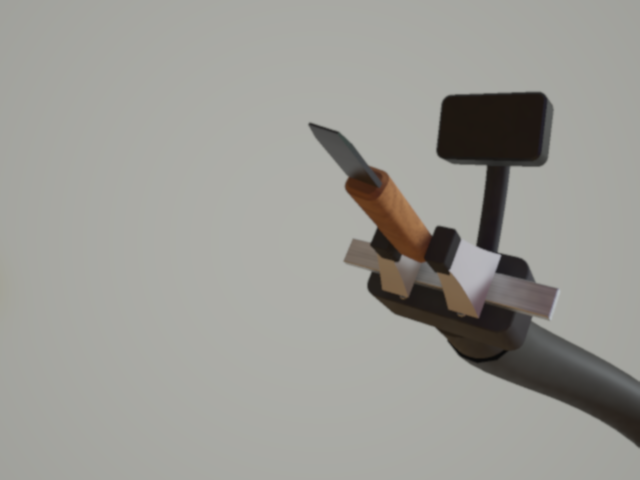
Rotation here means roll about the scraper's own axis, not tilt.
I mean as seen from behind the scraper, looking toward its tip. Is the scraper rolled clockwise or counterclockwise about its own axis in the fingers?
counterclockwise
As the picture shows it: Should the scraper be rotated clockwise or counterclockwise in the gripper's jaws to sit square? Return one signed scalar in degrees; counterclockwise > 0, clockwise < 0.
10
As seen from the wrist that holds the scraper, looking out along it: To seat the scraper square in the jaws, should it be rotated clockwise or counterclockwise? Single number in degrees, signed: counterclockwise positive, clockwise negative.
-10
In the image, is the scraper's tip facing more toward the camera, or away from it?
toward
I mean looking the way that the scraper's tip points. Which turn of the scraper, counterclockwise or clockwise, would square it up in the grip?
clockwise
